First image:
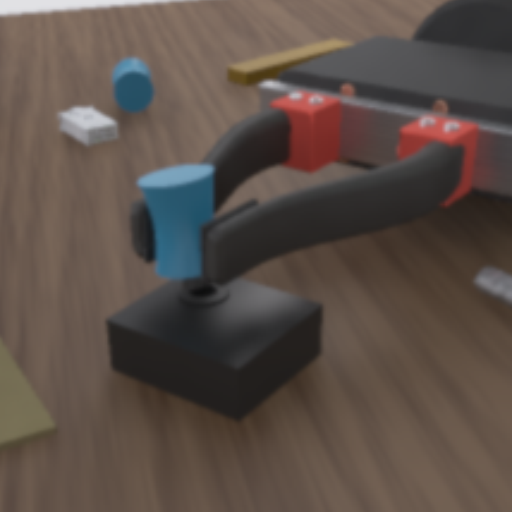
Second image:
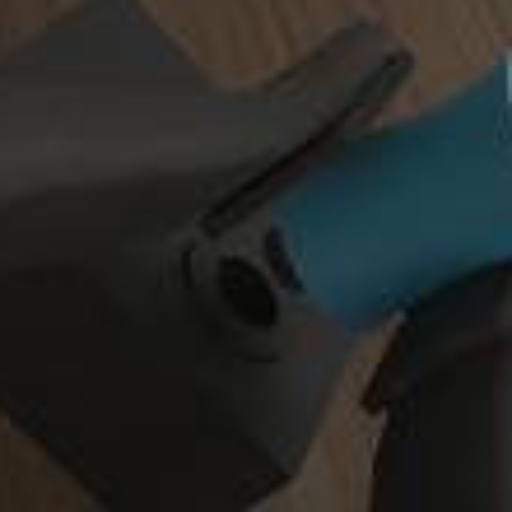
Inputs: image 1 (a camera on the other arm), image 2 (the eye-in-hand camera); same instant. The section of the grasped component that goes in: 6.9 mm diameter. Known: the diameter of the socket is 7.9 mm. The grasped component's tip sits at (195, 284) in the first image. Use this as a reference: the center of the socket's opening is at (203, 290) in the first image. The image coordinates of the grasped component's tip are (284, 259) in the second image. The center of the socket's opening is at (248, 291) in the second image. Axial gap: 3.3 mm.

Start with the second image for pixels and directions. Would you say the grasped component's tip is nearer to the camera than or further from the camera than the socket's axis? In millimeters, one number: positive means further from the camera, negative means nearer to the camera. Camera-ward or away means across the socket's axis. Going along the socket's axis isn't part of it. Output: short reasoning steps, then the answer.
The second image: tip at (284, 259), socket at (248, 291)
The first image: tip at (195, 284), socket at (203, 290)
Let g be the gap along the axis, d the offset away from the second image's camera, and s the offset downward in the second image
s ≈ -0.6 mm
In the second image it looks 4.3 mm out along the axis: 0.86 g + 0.52 d = 4.3
In the first image it looks 1.8 mm out along the axis: 0.89 g - 0.28 d + 0.37 s = 1.8
Solving: g = 3.2 mm, d = 3.0 mm
Answer: +3.0
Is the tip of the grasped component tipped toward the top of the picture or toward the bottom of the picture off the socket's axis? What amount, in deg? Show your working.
Tip at (284, 259)
20 mm back along its center line: (467, 182)
If it were straight, that would be at (446, 150)
The difference has a component of 38.4 px toward the bottom of the picture
At about 10.69 px/mm, that's 38.4 / 10.69 = 3.6 mm
Its tail end leans asin(3.6 / 20) = 10° that way, so its tip points toward the top of the picture
Answer: Up, 10°
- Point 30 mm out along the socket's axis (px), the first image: (198, 185)
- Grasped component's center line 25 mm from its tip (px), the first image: (178, 193)
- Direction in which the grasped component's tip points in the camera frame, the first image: [0.17, 0.88, 0.44]
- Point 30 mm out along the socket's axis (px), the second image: (497, 124)
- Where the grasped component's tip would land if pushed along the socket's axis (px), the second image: (258, 277)
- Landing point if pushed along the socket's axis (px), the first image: (196, 295)
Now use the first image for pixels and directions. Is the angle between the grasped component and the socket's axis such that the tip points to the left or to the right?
Right
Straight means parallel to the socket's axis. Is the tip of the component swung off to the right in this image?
Yes.
